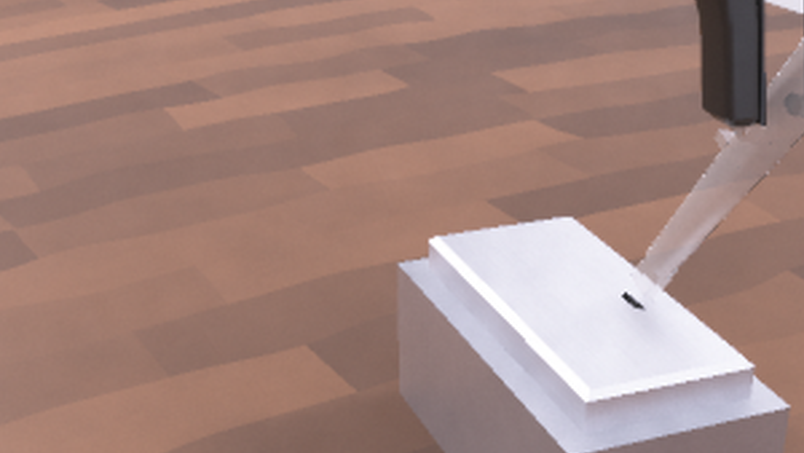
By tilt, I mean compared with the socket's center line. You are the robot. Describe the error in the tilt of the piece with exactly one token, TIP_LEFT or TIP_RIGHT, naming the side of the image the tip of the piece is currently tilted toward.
TIP_LEFT
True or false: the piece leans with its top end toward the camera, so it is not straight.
True
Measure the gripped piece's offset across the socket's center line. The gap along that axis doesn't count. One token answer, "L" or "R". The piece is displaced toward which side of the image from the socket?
R
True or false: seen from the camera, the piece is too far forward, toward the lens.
False
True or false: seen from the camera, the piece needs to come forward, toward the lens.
True
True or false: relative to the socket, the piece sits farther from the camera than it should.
True
